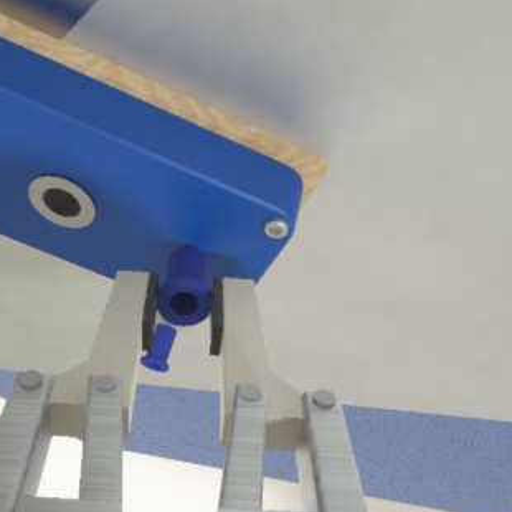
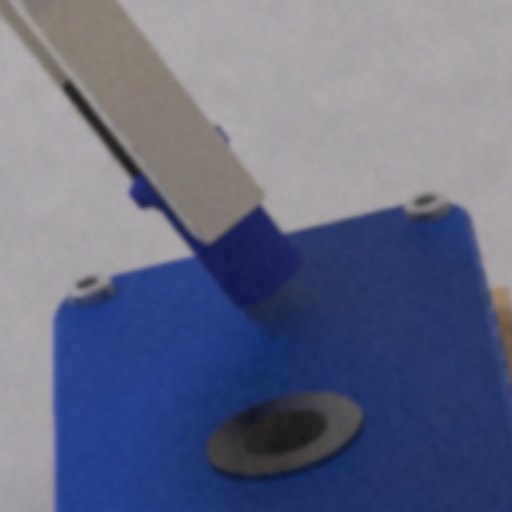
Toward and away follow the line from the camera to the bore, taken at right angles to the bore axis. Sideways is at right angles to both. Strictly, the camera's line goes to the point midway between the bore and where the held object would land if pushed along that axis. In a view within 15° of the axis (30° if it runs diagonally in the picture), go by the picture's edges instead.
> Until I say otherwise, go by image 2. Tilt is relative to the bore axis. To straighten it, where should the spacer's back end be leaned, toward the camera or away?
It should be leaned toward the camera.
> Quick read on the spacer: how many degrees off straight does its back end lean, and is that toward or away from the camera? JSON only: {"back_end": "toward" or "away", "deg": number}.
{"back_end": "away", "deg": 7}
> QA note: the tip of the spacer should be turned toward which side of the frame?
Left
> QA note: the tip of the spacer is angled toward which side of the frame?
Right
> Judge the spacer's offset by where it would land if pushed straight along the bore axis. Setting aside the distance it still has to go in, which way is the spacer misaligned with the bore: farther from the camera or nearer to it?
Farther
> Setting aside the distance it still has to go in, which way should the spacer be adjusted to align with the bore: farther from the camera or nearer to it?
Nearer
